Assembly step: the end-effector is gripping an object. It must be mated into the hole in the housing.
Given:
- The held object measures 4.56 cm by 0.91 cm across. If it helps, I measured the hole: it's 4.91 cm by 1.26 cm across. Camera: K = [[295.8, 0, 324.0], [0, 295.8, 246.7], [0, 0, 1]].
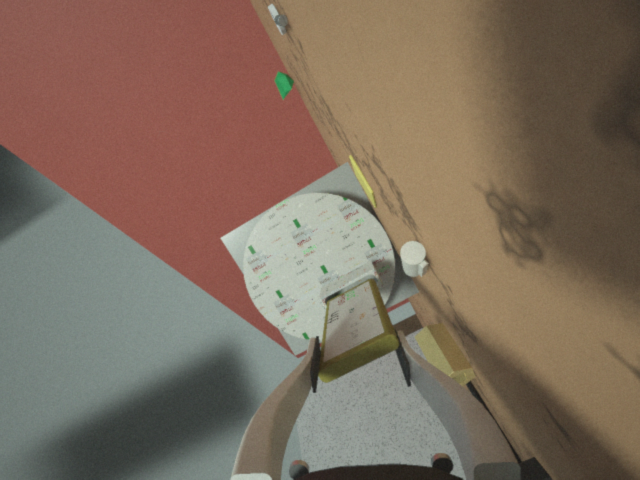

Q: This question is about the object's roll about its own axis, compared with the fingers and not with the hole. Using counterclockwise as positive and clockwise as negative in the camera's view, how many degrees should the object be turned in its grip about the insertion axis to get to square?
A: -23.7°
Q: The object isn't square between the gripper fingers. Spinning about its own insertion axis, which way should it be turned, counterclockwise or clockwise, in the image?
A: clockwise
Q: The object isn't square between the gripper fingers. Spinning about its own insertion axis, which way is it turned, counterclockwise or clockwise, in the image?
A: counterclockwise
